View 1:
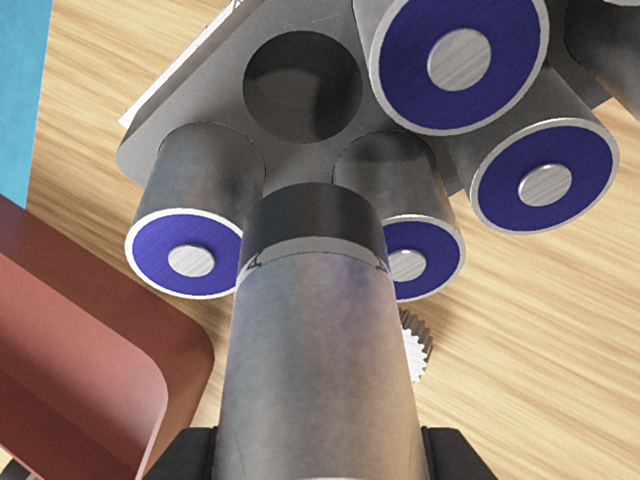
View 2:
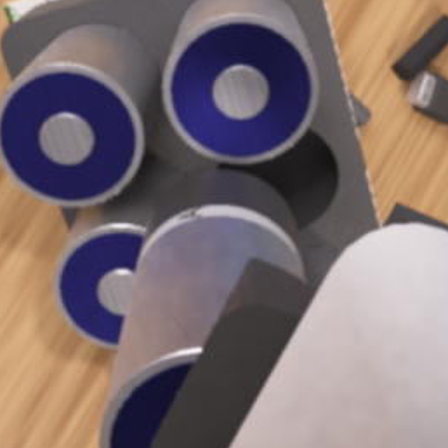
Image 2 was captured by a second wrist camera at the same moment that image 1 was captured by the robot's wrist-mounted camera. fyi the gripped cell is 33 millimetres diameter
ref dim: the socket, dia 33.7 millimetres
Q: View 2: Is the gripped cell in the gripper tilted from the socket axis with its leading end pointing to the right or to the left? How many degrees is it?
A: 0 degrees

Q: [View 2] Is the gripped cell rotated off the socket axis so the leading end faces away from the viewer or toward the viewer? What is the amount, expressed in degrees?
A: 0 degrees

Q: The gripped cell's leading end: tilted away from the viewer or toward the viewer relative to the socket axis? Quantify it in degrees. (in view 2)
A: 0 degrees

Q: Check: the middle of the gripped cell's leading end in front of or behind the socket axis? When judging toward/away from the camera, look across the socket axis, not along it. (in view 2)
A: in front
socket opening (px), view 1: (303, 91)
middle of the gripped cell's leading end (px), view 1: (313, 237)
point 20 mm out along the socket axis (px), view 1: (303, 129)
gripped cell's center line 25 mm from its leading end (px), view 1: (315, 323)
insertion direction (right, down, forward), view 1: [-0.03, -0.69, 0.73]
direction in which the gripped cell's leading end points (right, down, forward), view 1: [-0.03, -0.69, 0.73]
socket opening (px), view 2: (277, 178)
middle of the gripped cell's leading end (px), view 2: (221, 239)
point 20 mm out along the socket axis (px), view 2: (281, 211)
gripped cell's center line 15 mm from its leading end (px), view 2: (220, 275)
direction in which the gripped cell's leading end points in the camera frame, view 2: [0.02, -0.30, 0.95]
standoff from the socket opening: 43.4 mm
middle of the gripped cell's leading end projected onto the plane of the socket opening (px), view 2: (224, 161)
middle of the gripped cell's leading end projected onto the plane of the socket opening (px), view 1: (310, 139)

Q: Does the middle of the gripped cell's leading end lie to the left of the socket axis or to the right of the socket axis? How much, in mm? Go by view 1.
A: 1.7 mm right

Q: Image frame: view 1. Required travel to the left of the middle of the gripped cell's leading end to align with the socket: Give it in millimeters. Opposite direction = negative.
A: 1.7
